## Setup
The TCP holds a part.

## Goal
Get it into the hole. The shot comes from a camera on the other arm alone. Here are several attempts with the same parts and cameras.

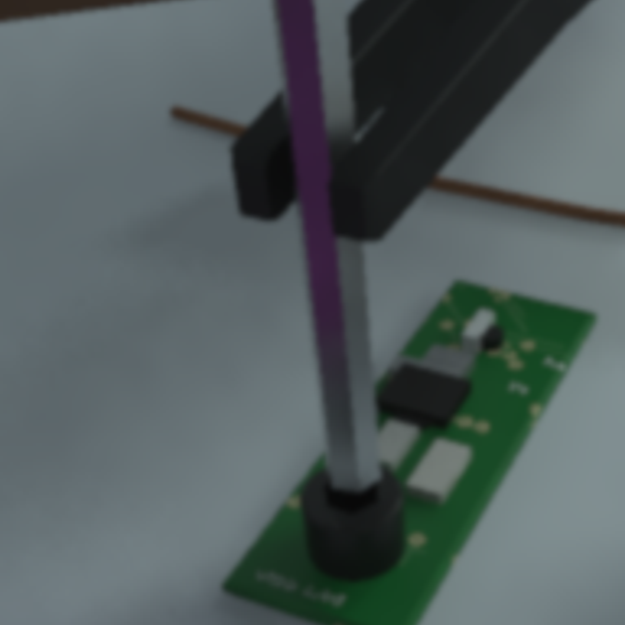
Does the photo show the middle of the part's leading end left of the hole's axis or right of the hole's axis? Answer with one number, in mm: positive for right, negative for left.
0.5
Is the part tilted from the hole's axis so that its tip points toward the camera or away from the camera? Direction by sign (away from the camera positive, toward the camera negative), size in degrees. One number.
-3

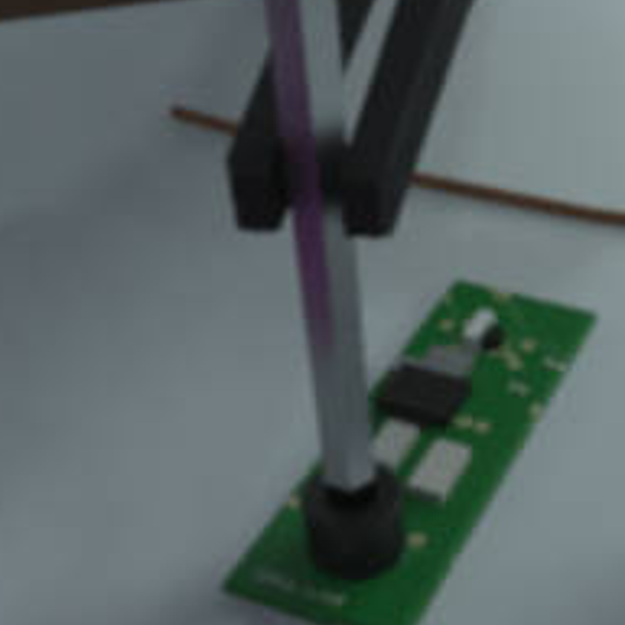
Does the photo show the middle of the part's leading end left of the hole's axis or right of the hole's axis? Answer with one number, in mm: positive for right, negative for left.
0.0
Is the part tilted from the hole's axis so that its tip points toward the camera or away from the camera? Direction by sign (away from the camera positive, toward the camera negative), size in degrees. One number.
0

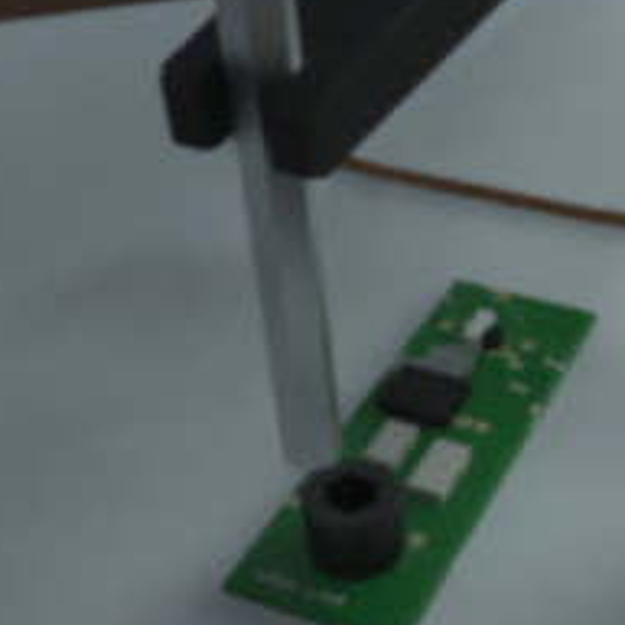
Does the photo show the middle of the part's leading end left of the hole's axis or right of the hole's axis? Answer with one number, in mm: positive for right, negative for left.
-3.7
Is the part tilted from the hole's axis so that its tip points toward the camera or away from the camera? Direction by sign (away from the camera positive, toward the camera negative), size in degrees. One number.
-6

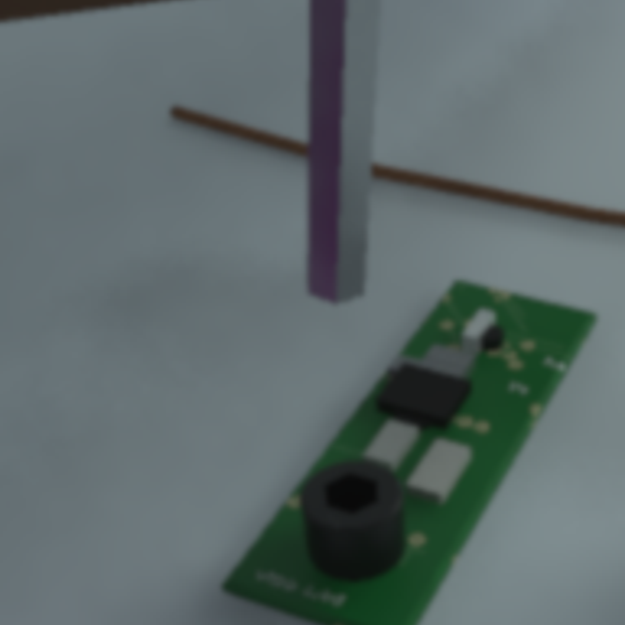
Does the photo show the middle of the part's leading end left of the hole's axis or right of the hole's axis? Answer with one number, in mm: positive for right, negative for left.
0.5
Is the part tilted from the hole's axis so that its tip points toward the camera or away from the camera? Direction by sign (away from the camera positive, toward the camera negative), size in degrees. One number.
2

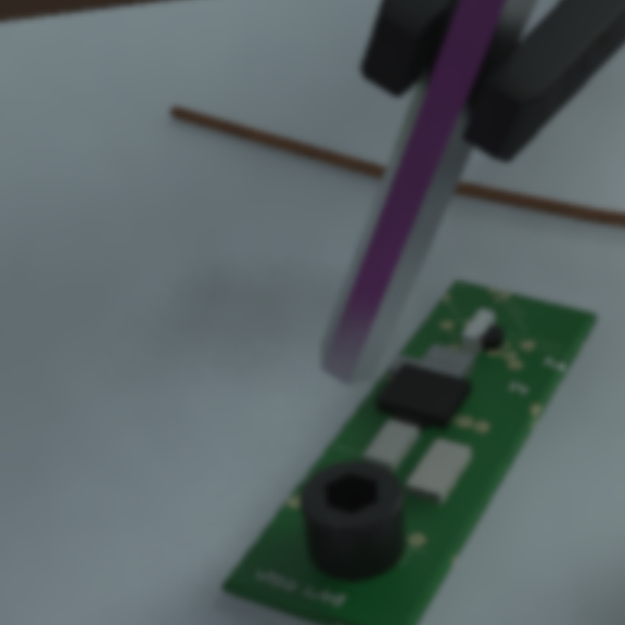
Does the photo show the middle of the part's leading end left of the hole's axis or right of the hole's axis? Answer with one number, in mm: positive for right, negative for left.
0.8
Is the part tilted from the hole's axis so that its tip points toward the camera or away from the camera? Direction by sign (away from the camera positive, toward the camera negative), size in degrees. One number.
10

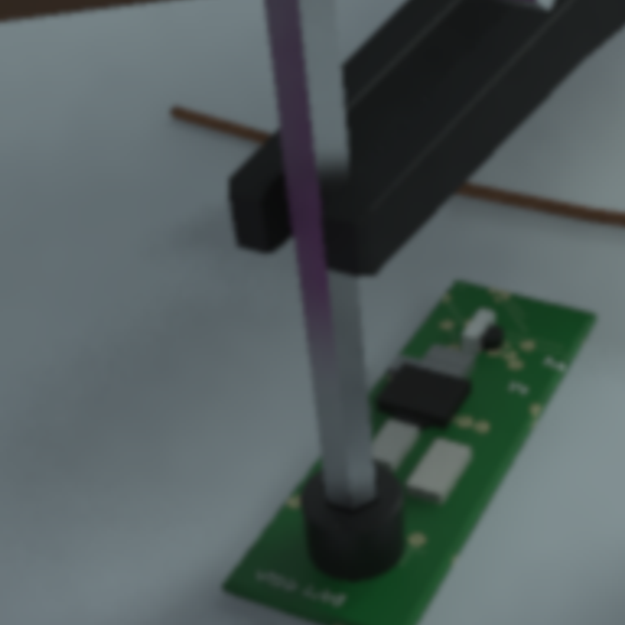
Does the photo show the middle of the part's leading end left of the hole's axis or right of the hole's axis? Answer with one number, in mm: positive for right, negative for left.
0.0
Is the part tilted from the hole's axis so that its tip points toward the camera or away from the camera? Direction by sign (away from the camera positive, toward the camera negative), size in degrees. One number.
0

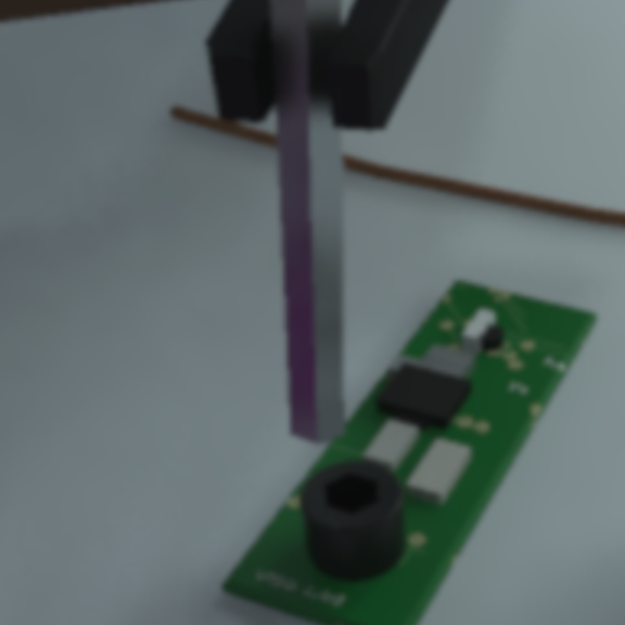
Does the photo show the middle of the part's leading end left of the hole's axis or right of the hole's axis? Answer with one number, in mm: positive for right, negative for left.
-2.9
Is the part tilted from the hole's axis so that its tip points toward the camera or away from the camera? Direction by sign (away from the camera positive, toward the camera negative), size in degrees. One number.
-6

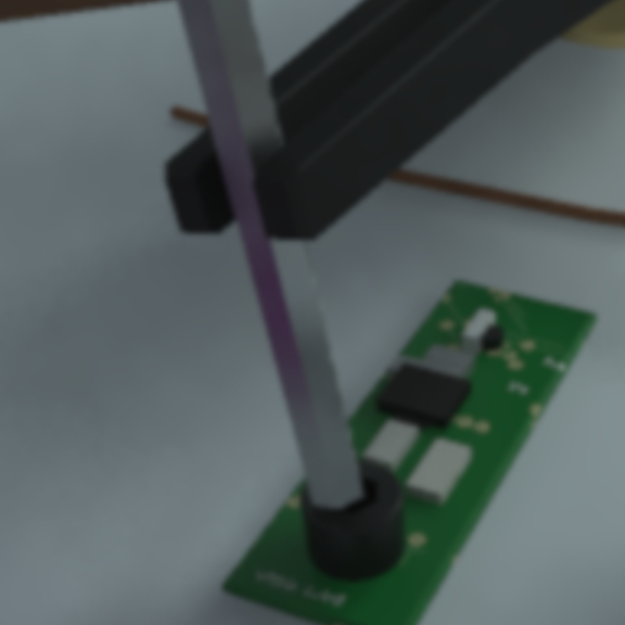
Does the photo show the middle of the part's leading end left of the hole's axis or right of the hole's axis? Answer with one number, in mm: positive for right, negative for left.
-1.6
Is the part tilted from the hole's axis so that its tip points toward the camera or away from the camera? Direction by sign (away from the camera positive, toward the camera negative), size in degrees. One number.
-7
